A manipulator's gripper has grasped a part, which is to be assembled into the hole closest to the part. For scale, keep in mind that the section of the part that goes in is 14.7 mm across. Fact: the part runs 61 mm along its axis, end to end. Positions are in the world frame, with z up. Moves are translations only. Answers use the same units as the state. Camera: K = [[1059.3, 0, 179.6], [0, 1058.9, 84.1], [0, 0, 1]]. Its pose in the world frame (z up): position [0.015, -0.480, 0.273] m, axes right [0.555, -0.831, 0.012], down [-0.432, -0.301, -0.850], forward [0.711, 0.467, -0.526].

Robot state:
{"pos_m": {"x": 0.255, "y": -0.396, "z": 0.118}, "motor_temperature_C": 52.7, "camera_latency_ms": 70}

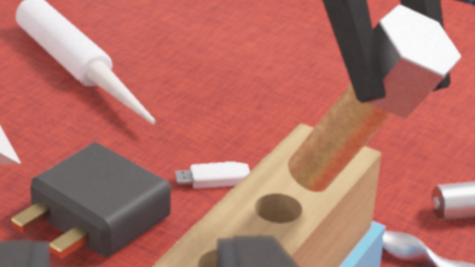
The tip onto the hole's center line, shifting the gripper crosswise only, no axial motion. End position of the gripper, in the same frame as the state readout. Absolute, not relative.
{"x": 0.249, "y": -0.389, "z": 0.118}
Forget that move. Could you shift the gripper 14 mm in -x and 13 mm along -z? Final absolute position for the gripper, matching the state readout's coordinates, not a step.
{"x": 0.241, "y": -0.396, "z": 0.105}
